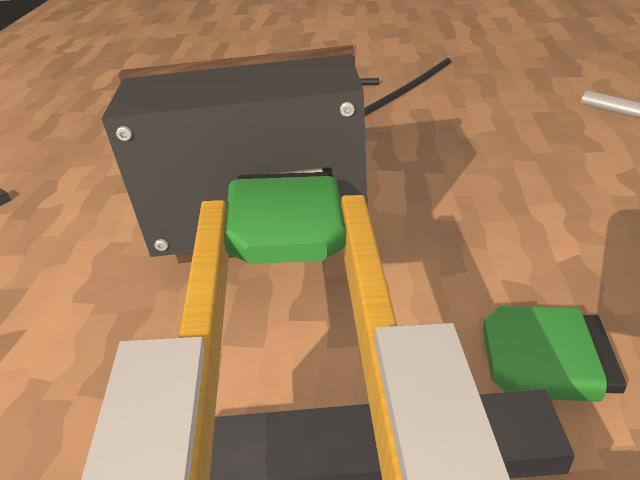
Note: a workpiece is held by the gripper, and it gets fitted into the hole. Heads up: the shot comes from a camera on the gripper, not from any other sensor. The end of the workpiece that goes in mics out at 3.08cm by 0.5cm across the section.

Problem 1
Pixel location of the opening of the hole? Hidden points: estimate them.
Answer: [287, 178]
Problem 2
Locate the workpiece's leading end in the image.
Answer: [283, 179]
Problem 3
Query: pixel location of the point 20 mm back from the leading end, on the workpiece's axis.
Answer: [284, 212]
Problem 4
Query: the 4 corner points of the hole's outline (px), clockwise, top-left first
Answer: [240, 176], [332, 166], [333, 180], [242, 190]
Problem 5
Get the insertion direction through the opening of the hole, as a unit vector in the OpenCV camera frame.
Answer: [-0.08, -0.61, 0.79]
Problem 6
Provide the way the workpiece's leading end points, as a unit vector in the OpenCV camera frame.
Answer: [-0.08, -0.61, 0.79]
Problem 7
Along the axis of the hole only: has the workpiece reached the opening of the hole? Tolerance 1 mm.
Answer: yes
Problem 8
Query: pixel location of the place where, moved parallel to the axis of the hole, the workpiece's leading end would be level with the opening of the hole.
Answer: [283, 179]
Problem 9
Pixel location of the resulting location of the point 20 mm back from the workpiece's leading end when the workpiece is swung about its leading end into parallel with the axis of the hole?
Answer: [284, 212]
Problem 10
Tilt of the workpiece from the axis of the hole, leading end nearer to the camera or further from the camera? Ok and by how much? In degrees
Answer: 0.0°
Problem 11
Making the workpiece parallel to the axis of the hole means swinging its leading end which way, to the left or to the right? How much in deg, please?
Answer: 0.0°
